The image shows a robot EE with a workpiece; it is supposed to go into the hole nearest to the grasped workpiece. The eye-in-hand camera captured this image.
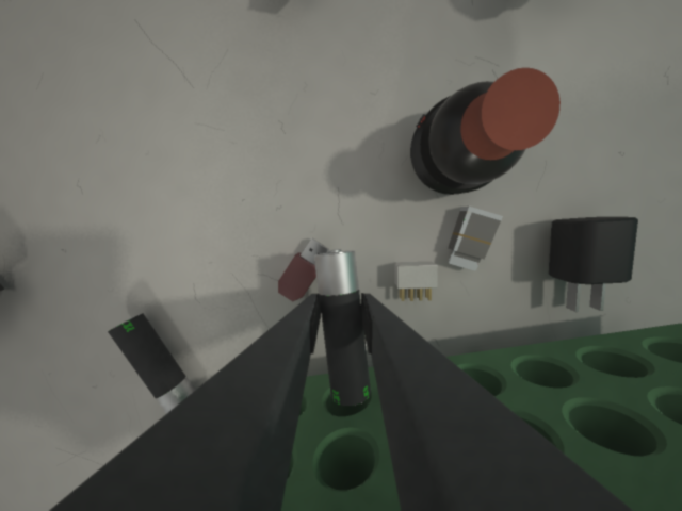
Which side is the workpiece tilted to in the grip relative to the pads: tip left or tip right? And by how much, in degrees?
right, 7°
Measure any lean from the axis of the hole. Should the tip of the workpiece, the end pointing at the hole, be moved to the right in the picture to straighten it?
Yes
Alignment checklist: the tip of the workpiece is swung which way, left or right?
left
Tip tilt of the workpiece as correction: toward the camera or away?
As correction, the tip should be tilted 5° away from the camera.
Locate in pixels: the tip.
[351, 393]
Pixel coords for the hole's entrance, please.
[346, 396]
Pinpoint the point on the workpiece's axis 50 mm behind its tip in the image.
[338, 286]
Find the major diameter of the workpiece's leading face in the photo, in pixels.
40 px
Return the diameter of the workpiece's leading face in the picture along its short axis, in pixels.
24 px
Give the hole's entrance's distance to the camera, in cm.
13.7 cm
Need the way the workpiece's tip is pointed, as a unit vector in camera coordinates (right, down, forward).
[0.12, 0.99, 0.05]
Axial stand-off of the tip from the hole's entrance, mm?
3 mm
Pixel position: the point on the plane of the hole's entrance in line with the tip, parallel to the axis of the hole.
[351, 398]
